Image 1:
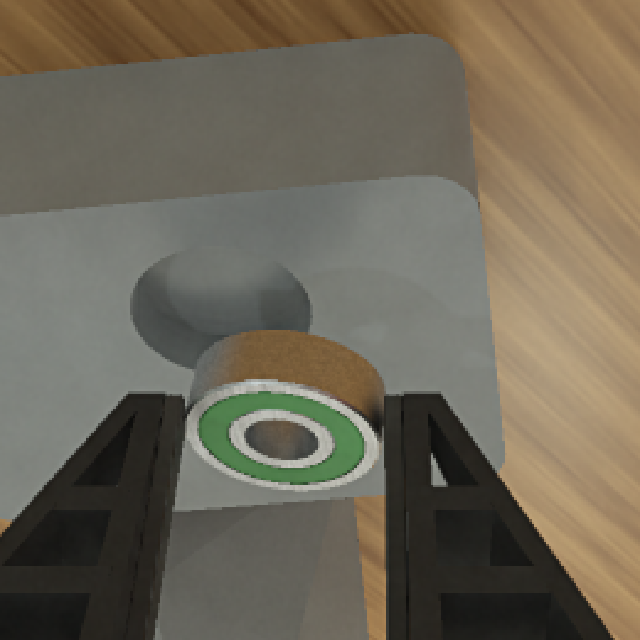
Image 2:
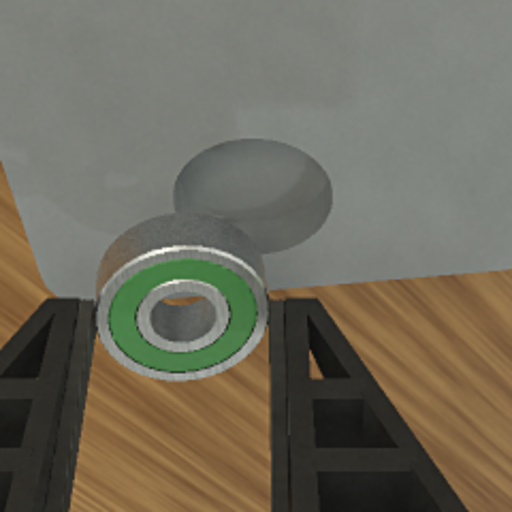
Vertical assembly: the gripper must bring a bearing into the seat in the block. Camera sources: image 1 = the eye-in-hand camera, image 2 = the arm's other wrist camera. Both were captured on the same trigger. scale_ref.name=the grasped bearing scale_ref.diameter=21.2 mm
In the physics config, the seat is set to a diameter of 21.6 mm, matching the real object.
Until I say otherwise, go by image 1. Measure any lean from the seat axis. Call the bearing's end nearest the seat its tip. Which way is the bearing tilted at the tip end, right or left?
Right

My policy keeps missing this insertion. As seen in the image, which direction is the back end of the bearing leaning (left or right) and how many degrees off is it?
Left, 5 degrees

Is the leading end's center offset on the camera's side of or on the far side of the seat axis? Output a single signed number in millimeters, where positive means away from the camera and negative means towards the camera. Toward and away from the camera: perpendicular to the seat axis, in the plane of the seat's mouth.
-2.7

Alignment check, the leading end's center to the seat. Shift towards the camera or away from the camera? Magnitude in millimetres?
away, 2.7 mm

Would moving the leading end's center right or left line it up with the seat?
left

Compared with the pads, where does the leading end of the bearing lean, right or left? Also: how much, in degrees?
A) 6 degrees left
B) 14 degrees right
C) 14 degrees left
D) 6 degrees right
D

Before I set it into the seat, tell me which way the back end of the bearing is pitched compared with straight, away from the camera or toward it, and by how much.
Away from the camera by 8°
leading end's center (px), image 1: (290, 387)
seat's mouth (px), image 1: (221, 313)
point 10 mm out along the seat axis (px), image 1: (212, 379)
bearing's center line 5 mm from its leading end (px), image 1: (283, 428)
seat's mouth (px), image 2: (252, 199)
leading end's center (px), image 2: (181, 280)
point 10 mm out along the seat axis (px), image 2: (252, 255)
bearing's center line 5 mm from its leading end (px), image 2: (182, 309)
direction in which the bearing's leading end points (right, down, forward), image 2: [-0.10, -0.43, 0.90]
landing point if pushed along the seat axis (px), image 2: (186, 207)
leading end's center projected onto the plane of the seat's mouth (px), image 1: (295, 303)

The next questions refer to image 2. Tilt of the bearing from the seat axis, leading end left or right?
left

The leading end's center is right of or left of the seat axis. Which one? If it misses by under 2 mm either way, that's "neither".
left

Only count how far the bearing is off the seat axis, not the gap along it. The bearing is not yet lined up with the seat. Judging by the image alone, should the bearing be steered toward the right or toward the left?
Toward the right
